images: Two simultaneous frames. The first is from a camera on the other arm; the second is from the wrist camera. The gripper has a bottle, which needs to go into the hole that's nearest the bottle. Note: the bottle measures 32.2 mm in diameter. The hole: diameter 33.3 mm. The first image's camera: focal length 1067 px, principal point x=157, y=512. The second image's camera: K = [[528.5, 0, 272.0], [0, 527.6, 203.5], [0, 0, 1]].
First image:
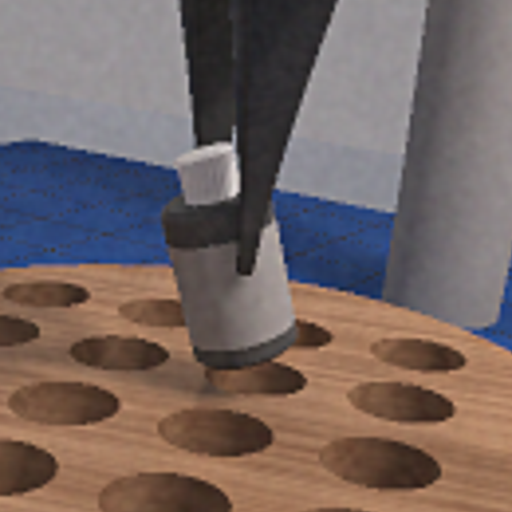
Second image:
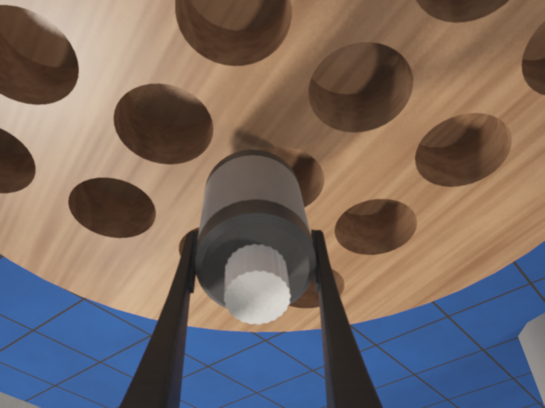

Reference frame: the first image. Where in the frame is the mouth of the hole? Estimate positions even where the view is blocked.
x=255, y=376

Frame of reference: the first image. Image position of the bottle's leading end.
x=246, y=349

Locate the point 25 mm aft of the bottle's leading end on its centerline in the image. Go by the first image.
x=229, y=272

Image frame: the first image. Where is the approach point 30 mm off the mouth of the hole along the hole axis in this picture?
x=265, y=285

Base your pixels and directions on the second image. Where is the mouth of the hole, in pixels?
x=279, y=182

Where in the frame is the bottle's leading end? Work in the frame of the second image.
x=252, y=191

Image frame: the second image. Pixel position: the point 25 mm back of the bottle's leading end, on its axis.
x=253, y=227

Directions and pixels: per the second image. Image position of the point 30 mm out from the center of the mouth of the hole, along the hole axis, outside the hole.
x=281, y=242

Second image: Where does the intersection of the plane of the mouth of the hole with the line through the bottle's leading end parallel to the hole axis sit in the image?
x=252, y=166

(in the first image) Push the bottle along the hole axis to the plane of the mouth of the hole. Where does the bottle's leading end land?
x=242, y=389

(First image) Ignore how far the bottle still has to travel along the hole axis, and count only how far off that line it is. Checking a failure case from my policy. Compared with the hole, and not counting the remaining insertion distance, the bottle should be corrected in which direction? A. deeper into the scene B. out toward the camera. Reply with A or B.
A

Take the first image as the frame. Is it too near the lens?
Yes

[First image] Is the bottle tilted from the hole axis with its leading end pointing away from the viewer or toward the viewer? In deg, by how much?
4 degrees away

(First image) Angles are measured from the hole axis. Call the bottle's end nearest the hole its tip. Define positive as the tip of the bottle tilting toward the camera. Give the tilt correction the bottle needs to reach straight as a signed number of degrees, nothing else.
4

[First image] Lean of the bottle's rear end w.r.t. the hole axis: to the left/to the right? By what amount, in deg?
17 degrees left

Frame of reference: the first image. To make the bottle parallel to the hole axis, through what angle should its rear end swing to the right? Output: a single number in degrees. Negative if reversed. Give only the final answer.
17
